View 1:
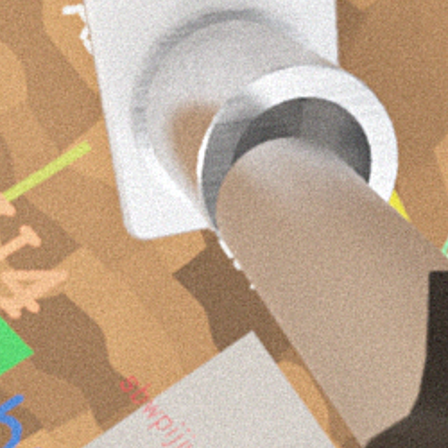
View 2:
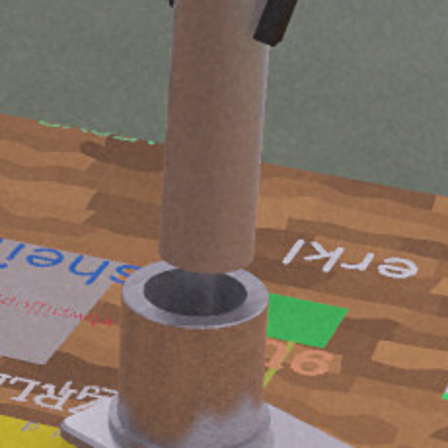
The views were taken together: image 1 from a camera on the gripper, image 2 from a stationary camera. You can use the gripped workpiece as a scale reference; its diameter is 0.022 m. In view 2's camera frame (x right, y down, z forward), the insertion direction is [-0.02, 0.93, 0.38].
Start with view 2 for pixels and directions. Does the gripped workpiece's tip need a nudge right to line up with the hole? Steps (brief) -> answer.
Tip at (205, 253), hole at (195, 291)
Gap along the axis ≈ 7.0 mm
Pushed straight in, it lands at (204, 280)
Its miss has a component of 8.8 px right
Scale that way ≈ 4.34 px/mm
Offset = 8.8 / 4.34 = 2.0 mm
Answer: No
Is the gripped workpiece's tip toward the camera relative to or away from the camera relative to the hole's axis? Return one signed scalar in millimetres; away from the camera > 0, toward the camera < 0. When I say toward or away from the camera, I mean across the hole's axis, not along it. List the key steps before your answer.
View 2: tip at (205, 253), hole at (195, 291)
View 1: tip at (287, 207), hole at (303, 171)
Let g be the gap along the axis, d the offset away from view 2's camera, and s the offset to the right in view 2
s ≈ 2.0 mm
In view 2 it looks 8.9 mm out along the axis: 0.89 g + 0.46 d = 8.9
In view 1 it looks 5.8 mm across the axis (down is positive): 1.0 d = 5.8
Solving: g = 7.0 mm, d = 5.8 mm
Answer: 5.8
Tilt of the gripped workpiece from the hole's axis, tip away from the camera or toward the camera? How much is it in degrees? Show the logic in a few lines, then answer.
Tip at (205, 253)
50 mm back along its center line: (219, 51)
If it were straight, that would be at (214, 54)
The difference has a component of 3.6 px away from the camera
At about 1.73 px/mm, that's 3.6 / 1.73 = 2.1 mm
Its tail end leans asin(2.1 / 50) = 2° that way, so its tip points toward the camera
Answer: 2° toward
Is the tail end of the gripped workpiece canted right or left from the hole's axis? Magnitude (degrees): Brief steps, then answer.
Tip at (205, 253)
50 mm back along its center line: (219, 51)
If it were straight, that would be at (214, 54)
The difference has a component of 4.8 px right
At about 4.46 px/mm, that's 4.8 / 4.46 = 1.1 mm
Its tail end leans asin(1.1 / 50) = 1° that way, so its tip points left
Answer: 1° right
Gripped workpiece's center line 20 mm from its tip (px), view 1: (333, 260)
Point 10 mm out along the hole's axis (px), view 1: (328, 192)
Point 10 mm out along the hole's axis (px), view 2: (196, 252)
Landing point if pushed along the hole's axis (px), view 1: (271, 192)
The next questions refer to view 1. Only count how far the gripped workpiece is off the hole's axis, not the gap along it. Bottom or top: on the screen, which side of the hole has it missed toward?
bottom
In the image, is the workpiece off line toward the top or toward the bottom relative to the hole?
Toward the bottom
